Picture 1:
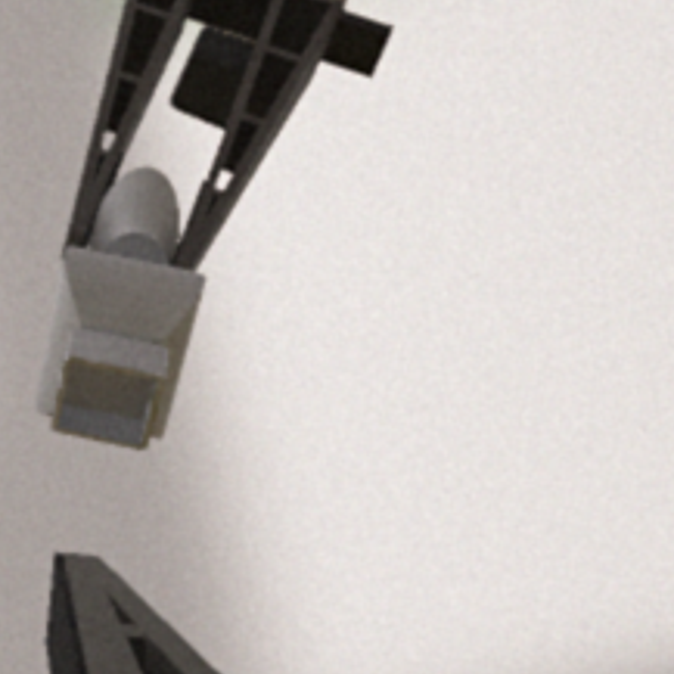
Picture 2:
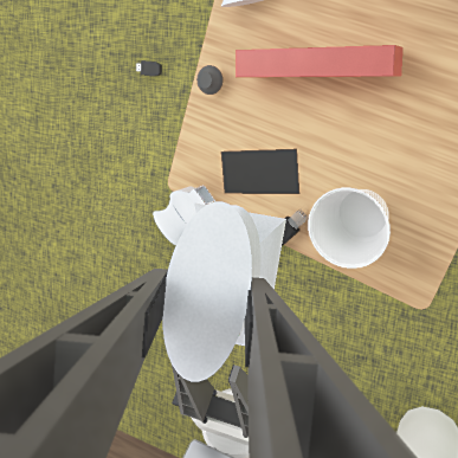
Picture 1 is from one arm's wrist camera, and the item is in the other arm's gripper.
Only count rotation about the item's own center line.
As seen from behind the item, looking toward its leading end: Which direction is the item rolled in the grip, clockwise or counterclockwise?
Clockwise

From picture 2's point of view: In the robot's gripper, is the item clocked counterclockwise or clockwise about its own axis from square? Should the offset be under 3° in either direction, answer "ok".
Clockwise

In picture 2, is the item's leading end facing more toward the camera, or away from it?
Away

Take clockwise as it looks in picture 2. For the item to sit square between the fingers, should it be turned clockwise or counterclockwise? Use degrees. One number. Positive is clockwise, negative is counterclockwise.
-5
